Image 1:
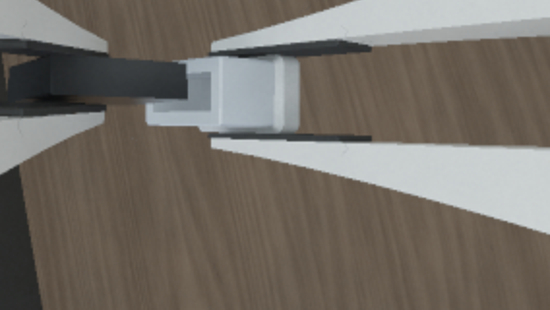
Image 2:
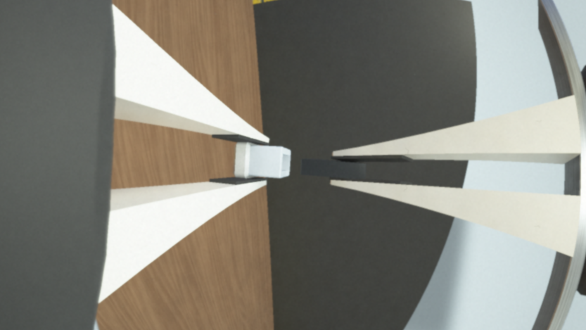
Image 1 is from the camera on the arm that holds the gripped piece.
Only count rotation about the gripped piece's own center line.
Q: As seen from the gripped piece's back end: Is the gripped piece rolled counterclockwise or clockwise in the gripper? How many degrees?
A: counterclockwise, 6.5 degrees

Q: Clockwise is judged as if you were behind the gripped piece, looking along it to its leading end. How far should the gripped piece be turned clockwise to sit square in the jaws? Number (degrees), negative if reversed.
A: 6.5
